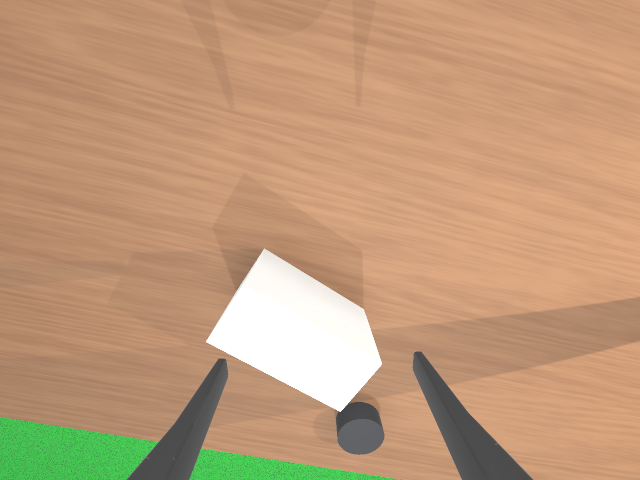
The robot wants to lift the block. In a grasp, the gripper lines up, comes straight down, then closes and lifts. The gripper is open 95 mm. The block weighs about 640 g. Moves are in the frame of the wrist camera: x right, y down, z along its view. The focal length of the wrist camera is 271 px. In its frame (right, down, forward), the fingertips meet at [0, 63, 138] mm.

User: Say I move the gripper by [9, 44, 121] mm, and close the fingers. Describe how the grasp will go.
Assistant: A finger hits the block on the way in.

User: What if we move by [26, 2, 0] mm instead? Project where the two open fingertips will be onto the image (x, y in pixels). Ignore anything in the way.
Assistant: [278, 370] and [464, 364]

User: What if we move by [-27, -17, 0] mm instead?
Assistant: [173, 333] and [360, 326]

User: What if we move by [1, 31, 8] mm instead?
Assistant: [234, 418] and [410, 411]

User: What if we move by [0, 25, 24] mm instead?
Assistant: [241, 390] and [399, 384]

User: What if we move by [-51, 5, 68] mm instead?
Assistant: [191, 331] and [316, 327]

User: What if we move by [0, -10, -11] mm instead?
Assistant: [219, 355] and [420, 348]

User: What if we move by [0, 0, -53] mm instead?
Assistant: [168, 447] and [471, 435]
